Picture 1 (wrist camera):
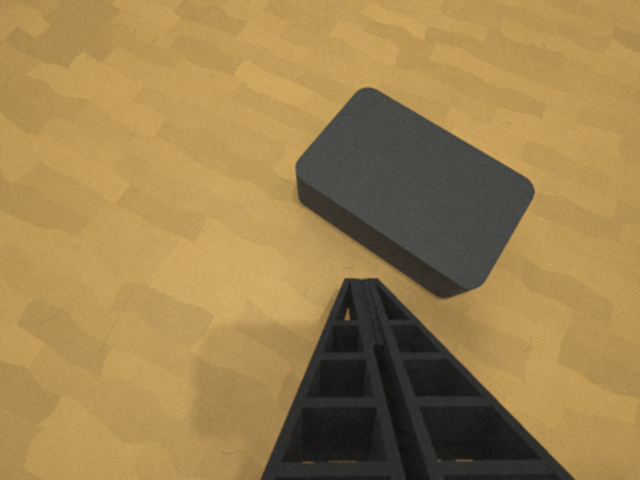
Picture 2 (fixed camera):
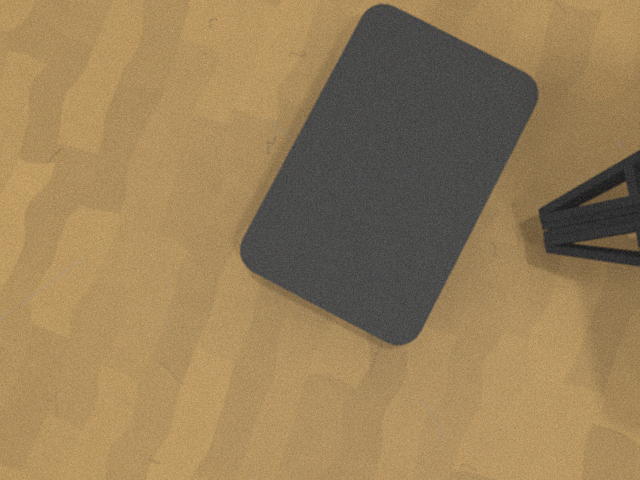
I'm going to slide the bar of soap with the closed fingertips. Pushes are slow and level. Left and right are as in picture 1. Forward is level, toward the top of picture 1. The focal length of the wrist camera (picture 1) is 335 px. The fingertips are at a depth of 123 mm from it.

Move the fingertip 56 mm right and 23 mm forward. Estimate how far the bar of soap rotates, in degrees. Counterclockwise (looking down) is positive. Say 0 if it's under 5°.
35
